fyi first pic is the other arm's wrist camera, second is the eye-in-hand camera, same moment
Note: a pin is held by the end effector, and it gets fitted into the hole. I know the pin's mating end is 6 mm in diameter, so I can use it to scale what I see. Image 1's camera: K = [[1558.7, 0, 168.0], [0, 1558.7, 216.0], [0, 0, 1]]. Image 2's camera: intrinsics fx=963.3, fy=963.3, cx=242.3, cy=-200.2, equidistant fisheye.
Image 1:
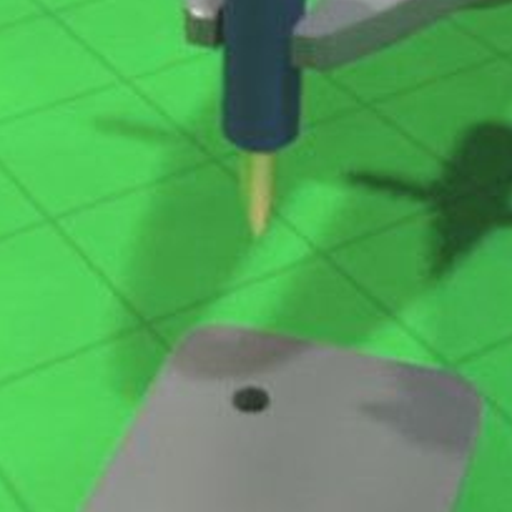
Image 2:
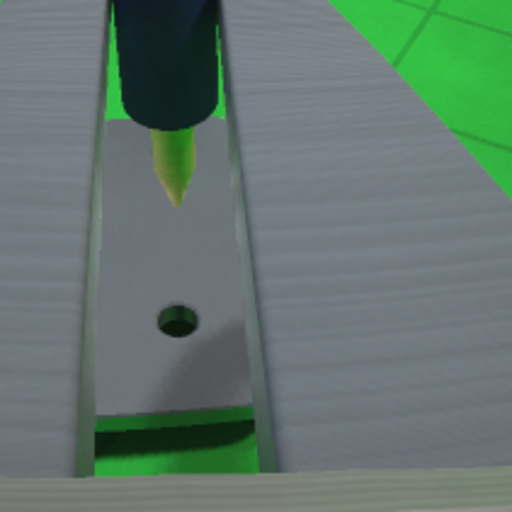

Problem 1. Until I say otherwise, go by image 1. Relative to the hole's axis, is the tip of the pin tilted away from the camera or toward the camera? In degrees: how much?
0 degrees
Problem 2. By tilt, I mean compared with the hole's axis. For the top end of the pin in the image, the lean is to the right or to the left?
right
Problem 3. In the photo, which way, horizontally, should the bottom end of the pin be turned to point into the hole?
Right
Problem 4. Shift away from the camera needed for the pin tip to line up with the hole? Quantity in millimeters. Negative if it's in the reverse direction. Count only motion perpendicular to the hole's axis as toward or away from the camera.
-3.4
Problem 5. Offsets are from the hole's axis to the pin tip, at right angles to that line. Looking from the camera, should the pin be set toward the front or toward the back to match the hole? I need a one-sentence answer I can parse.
It should be set toward the front.
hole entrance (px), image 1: [251, 398]
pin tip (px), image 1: [256, 236]
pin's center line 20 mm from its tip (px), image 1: [260, 138]
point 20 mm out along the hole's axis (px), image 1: [250, 313]
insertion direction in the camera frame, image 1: [0.04, 0.81, 0.59]
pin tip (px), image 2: [177, 206]
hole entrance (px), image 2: [177, 319]
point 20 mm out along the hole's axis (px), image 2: [176, 248]
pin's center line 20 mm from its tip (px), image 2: [170, 107]
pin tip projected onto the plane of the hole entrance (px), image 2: [179, 336]
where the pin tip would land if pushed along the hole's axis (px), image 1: [258, 385]
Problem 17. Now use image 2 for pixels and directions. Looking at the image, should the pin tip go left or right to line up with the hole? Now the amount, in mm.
0.3 mm left
